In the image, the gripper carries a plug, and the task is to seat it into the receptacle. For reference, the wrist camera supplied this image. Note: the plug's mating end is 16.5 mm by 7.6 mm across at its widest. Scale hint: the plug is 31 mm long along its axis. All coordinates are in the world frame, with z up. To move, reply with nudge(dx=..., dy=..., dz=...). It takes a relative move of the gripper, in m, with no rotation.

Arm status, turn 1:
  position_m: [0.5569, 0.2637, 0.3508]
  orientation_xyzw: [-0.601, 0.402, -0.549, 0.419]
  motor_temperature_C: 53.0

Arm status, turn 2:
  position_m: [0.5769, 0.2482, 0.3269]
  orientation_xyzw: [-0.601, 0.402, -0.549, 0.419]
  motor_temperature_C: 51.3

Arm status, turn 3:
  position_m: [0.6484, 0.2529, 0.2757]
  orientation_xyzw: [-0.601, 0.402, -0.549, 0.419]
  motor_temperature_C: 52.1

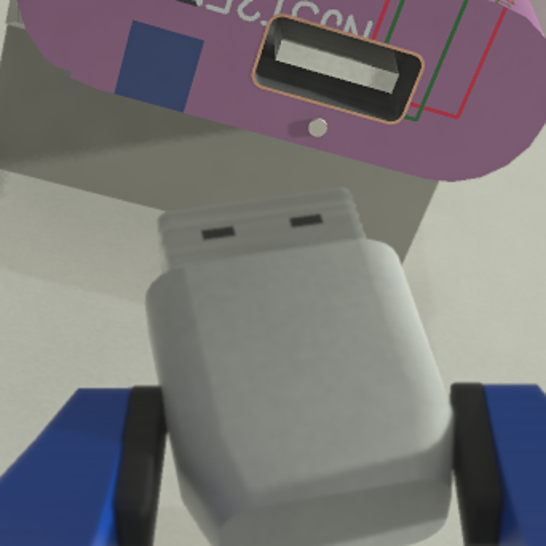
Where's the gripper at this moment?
[0.6484, 0.2529, 0.2757]

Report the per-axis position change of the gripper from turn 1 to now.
[0.0915, -0.0108, -0.0751]

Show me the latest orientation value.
[-0.601, 0.402, -0.549, 0.419]
